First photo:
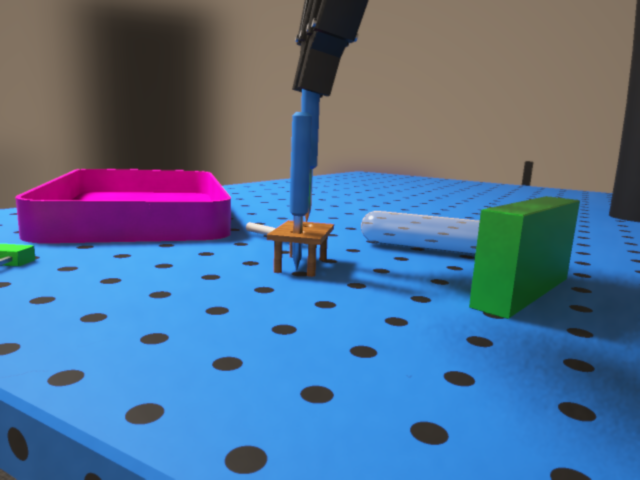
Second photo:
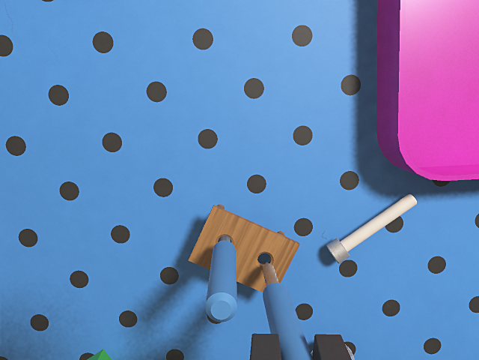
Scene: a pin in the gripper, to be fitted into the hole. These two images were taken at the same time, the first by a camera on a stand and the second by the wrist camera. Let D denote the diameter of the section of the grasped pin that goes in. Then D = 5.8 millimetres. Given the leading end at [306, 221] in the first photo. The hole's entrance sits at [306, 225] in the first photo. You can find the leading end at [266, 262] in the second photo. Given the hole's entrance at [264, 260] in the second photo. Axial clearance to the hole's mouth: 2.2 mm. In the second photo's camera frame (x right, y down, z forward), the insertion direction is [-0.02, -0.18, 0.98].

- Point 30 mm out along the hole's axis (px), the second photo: [269, 286]
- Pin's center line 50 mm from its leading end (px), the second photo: [280, 311]
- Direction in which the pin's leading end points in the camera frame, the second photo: [-0.04, -0.18, 0.98]
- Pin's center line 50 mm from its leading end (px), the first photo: [309, 142]
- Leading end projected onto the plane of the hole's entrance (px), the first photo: [306, 225]
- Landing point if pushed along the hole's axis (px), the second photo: [266, 261]
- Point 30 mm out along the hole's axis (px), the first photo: [308, 178]

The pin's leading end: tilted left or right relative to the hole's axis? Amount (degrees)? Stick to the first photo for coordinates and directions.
0°
